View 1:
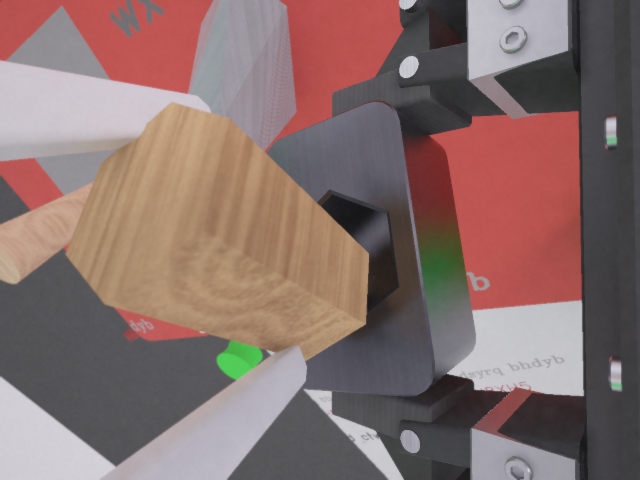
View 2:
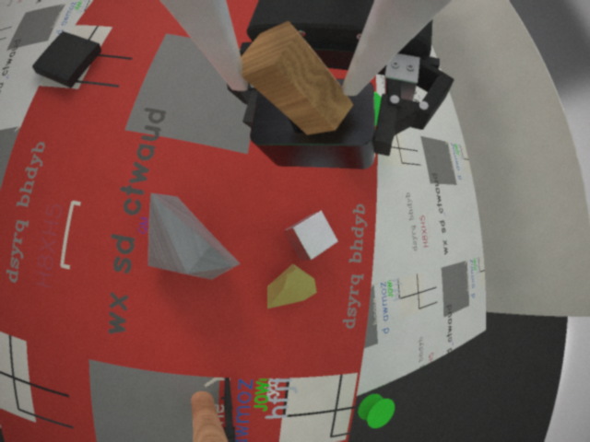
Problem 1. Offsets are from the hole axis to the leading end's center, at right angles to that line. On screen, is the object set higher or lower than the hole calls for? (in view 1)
lower

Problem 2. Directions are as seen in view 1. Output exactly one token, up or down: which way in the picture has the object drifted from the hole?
down

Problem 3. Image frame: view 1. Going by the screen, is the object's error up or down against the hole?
The error is down on the screen.

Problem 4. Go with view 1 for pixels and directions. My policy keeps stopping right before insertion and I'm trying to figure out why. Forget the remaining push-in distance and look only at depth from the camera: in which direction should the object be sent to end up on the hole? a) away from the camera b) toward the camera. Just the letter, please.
b

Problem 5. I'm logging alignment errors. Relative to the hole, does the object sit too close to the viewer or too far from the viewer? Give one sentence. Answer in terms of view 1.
It sits too far from the viewer.

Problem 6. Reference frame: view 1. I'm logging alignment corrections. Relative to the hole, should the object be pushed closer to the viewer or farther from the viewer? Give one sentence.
It should be pushed closer to the viewer.

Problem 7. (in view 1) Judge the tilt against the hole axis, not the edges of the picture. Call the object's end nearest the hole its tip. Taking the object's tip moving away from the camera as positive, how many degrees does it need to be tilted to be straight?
-6°

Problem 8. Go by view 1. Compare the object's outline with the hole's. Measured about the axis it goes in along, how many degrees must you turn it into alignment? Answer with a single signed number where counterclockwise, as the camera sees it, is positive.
+2 degrees

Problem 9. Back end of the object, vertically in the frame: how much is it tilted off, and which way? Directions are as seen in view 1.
20°, up

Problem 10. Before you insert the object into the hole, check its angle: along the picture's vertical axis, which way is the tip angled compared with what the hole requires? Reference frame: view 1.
Down
